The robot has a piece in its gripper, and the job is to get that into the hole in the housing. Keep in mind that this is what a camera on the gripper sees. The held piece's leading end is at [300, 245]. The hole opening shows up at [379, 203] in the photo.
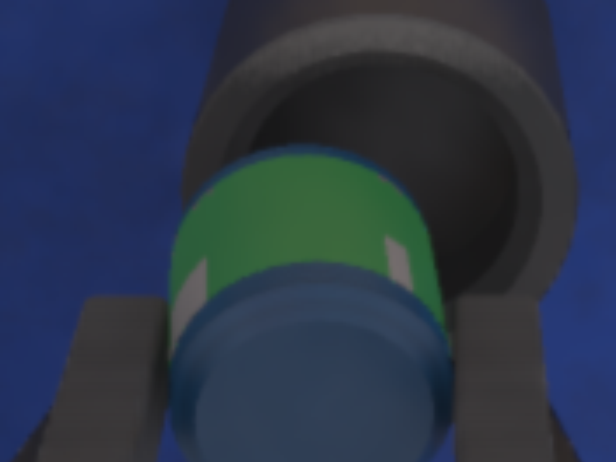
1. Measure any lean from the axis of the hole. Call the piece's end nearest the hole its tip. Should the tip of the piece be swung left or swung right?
It should be swung right.
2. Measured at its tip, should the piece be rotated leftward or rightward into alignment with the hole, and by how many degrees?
Rightward, 6°
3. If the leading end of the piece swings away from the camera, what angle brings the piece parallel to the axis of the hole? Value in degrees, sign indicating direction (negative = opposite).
5
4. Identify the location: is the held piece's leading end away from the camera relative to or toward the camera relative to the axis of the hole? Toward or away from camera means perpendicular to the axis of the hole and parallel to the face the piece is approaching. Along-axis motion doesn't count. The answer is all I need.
away
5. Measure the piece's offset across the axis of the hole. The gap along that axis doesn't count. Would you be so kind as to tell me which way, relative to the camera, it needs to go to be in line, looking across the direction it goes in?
Toward the camera
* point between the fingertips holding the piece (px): [312, 337]
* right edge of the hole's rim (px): [518, 216]
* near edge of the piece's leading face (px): [308, 154]
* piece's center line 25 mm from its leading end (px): [314, 418]
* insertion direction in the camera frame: [0.00, -0.43, 0.90]
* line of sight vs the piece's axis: 32°
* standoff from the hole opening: 3.9 mm
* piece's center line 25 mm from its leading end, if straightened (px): [280, 391]
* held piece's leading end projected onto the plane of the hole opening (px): [302, 225]
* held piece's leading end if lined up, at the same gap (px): [378, 222]
